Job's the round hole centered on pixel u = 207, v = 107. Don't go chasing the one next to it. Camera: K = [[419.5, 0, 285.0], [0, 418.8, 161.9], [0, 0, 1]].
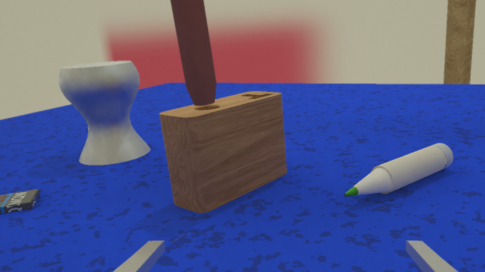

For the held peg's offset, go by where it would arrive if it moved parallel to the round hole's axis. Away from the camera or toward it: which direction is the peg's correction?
Away from the camera.

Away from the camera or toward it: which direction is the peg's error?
Toward the camera.

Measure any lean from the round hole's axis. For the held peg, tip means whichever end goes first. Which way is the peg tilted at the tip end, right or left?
Right
